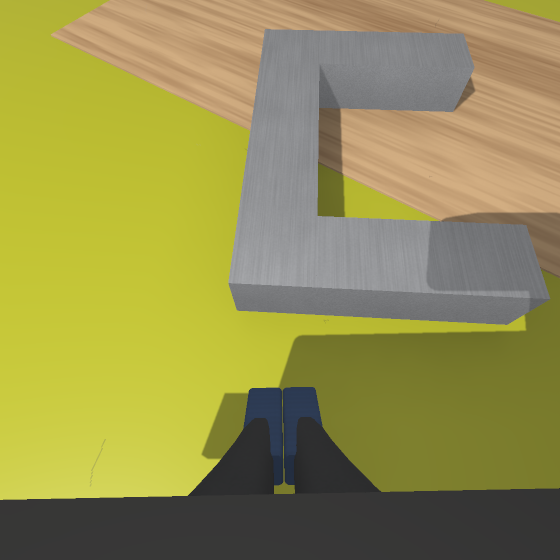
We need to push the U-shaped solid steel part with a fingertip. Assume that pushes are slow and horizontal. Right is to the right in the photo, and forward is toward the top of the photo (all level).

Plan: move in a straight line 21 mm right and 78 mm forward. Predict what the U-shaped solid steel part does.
It slides along with almost no turn.

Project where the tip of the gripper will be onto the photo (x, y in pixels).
(332, 204)

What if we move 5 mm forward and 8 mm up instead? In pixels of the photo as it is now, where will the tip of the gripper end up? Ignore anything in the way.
(282, 378)
